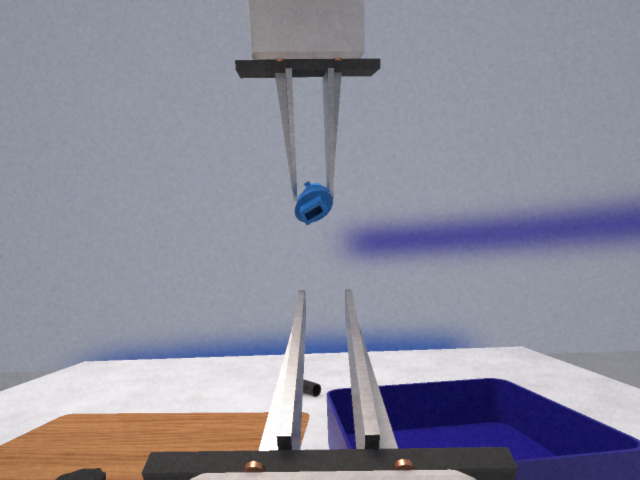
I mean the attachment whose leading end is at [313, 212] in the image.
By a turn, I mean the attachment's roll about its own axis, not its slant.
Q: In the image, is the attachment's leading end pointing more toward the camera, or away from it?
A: Toward
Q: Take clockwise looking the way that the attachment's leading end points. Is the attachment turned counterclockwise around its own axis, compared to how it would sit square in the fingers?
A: No
